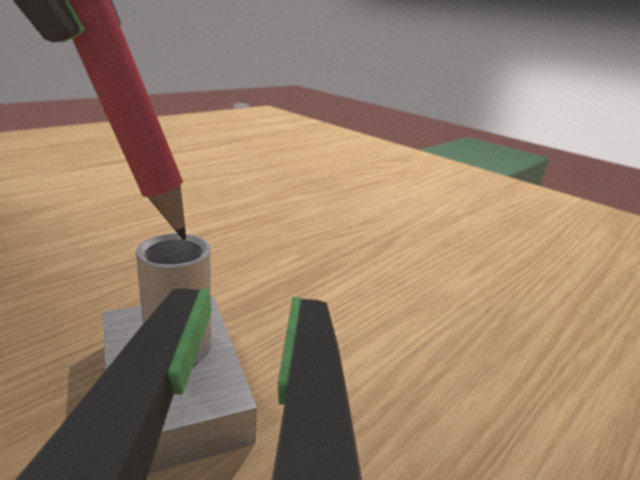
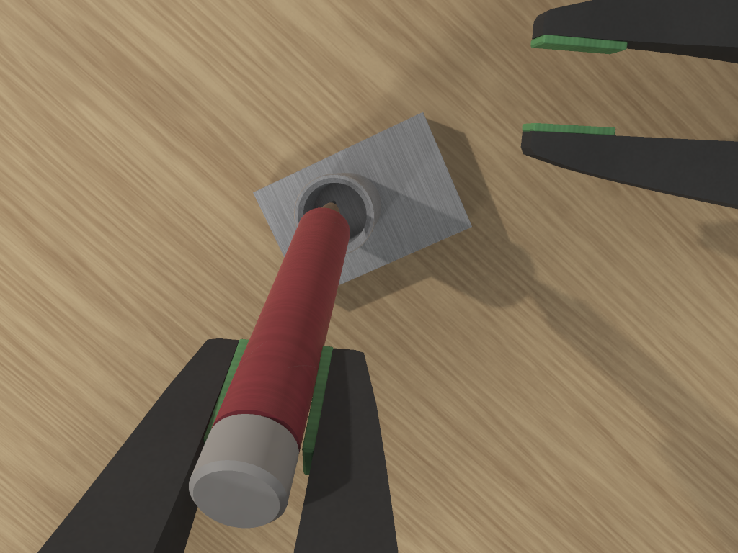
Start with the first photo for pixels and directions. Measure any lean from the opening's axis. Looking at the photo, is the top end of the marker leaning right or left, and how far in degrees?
Left, 19°
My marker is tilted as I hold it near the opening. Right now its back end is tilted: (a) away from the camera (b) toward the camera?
a
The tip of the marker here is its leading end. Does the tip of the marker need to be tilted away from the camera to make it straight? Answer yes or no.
yes
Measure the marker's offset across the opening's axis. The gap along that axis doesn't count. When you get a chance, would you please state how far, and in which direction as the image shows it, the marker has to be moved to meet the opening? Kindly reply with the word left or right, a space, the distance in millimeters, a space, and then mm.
left 4 mm
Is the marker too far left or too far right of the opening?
right
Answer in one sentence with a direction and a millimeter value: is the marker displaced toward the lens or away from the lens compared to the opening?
It is displaced 2 mm toward the lens.
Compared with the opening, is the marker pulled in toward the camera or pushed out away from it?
Pulled in
